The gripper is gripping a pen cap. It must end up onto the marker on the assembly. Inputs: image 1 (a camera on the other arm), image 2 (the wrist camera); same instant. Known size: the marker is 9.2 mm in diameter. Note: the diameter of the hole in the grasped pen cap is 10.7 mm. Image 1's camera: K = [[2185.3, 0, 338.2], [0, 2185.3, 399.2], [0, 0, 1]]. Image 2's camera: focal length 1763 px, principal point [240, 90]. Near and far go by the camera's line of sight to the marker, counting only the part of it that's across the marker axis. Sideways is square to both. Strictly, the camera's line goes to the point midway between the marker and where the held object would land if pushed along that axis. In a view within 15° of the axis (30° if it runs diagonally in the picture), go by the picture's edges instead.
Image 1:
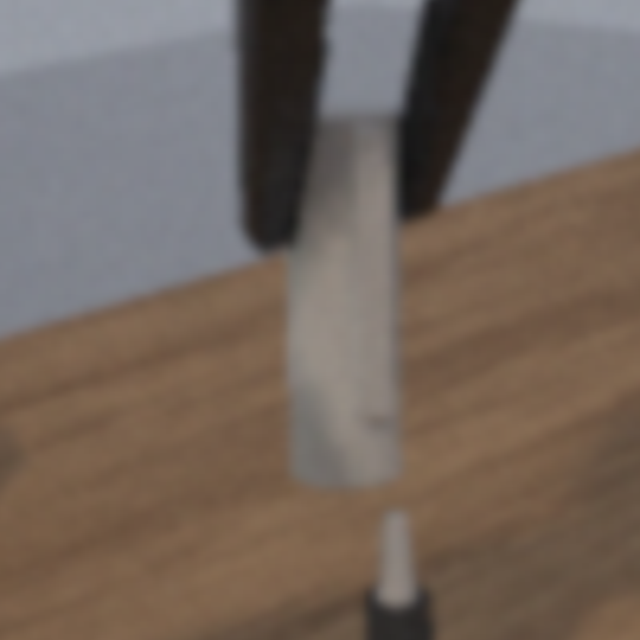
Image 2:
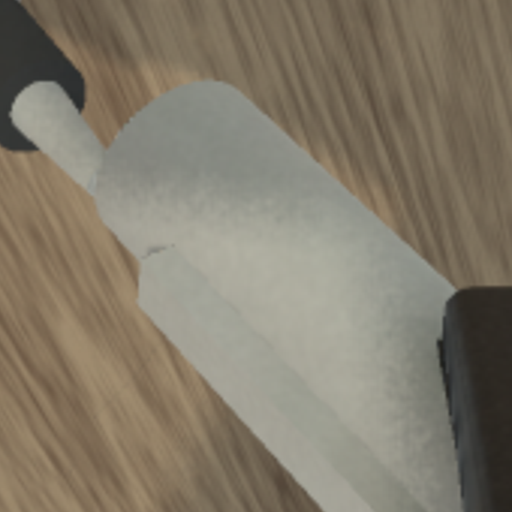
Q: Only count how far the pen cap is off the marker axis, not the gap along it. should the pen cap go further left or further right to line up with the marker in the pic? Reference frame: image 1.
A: further right
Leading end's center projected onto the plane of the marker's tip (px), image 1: [349, 516]
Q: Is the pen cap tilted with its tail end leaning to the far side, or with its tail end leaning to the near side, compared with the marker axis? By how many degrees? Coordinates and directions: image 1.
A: Far side, 5.2 deg
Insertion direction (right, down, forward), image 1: [0.05, 0.95, 0.32]
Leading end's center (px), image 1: [346, 474]
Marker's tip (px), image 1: [394, 515]
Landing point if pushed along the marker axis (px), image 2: [134, 118]
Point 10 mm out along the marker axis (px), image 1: [391, 436]
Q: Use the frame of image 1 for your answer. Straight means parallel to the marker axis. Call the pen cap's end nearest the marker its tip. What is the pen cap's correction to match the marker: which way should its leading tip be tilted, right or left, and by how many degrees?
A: Right, 1.5 degrees
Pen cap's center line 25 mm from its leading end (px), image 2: [402, 386]
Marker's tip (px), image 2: [104, 181]
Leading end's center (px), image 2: [172, 157]
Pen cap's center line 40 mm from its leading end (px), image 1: [340, 139]
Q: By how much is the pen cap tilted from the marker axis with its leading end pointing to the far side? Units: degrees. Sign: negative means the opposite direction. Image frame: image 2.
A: -5.2
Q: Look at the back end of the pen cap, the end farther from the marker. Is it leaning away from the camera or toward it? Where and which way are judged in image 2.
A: Away
